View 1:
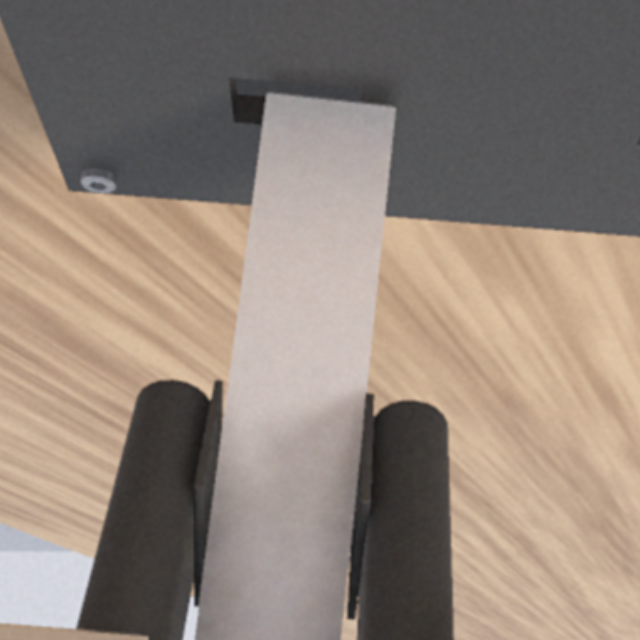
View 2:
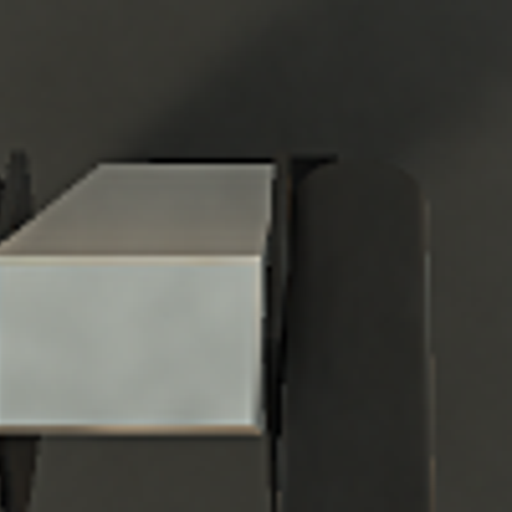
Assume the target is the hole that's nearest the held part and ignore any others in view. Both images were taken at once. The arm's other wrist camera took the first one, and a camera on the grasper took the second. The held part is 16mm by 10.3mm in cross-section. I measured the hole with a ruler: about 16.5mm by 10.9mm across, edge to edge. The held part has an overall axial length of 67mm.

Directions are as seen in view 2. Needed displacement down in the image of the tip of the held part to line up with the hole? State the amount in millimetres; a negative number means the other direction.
-0.1

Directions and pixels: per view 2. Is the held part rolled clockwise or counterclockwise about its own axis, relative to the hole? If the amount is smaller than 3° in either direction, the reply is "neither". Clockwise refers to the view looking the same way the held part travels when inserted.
neither

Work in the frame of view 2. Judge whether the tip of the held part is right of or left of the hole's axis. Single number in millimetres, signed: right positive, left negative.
-4.5

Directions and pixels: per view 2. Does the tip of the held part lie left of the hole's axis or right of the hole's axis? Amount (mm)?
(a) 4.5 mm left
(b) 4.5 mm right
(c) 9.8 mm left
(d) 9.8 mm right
a

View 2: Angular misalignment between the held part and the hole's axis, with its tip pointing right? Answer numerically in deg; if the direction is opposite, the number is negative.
-1

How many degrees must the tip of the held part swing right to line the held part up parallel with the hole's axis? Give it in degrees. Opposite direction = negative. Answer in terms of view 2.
+1

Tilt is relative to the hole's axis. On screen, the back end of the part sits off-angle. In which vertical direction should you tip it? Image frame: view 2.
Down

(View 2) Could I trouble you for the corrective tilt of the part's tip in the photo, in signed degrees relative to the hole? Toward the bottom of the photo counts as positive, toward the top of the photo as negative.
-6°
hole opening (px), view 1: (296, 106)
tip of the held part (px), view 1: (331, 114)
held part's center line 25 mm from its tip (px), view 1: (308, 301)
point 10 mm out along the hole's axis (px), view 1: (288, 175)
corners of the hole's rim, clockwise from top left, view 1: (228, 77), (362, 88), (359, 132), (233, 122)
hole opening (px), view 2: (245, 218)
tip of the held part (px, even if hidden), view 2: (193, 221)
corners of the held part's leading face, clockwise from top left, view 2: (109, 169), (277, 169), (278, 273), (109, 272)
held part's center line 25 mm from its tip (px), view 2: (174, 255)
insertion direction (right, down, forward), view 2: [0.04, -0.13, 0.99]
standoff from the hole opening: 0.8 mm
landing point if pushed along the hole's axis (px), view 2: (194, 219)
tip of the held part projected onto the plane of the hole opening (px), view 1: (331, 108)

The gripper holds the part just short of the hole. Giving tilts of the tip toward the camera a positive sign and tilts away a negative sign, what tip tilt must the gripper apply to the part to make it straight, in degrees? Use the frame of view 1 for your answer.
-6°

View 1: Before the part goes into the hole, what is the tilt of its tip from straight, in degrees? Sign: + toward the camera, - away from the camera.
+6°
